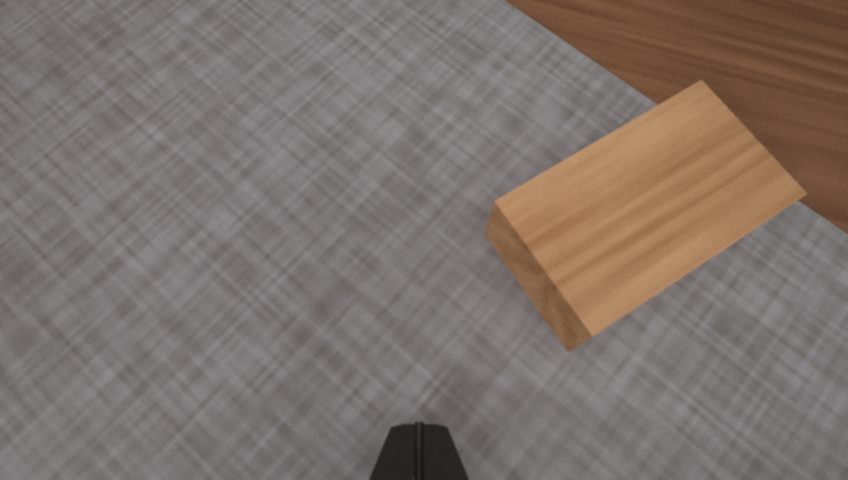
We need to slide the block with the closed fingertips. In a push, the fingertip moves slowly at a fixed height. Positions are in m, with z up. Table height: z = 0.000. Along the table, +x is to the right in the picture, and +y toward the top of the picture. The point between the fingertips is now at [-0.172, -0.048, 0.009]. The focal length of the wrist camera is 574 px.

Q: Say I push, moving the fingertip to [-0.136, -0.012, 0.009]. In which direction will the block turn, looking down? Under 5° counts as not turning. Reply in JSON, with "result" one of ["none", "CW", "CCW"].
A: {"result": "none"}

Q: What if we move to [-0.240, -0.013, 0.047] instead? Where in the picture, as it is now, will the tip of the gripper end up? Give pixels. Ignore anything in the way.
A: [9, 203]
